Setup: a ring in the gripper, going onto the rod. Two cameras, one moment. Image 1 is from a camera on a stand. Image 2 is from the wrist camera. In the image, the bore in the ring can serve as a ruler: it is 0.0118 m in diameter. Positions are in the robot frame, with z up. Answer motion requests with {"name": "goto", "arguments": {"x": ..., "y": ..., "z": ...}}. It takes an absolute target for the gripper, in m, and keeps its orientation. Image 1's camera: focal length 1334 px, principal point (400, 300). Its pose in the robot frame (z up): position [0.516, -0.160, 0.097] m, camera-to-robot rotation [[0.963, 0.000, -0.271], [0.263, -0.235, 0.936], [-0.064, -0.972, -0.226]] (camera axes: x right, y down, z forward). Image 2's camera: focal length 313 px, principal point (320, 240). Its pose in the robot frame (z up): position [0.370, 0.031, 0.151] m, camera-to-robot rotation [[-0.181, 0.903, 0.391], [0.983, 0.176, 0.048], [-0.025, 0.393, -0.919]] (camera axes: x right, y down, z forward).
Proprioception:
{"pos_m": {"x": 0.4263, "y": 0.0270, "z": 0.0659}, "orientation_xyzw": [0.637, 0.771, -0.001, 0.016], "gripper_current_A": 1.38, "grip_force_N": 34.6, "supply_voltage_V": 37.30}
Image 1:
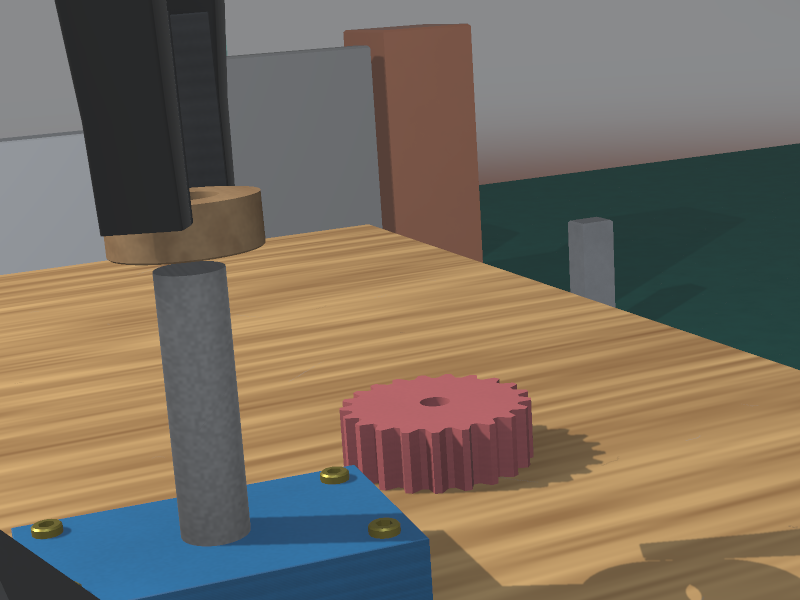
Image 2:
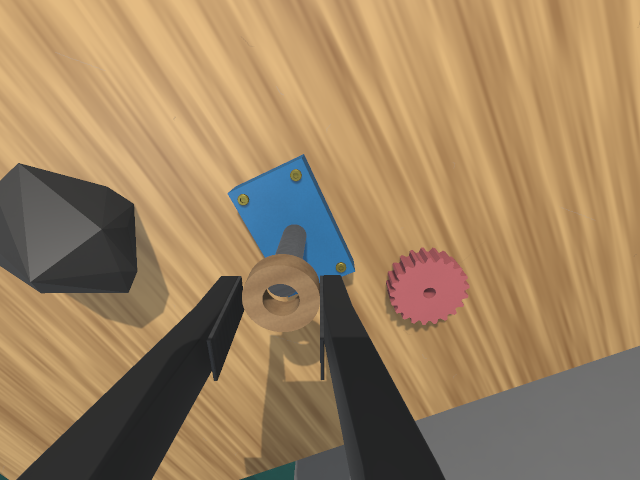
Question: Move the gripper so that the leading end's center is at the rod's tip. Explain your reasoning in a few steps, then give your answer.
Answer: Now at {"x": 0.4263, "y": 0.0270, "z": 0.0659}
Move by {"x": 0.0005, "y": -0.0009, "z": -0.0027}
x: 0.4263 + 0.0005 = 0.4268
y: 0.0270 - 0.0009 = 0.0261
z: 0.0659 - 0.0027 = 0.0632
=> {"name": "goto", "arguments": {"x": 0.4268, "y": 0.0261, "z": 0.0632}}
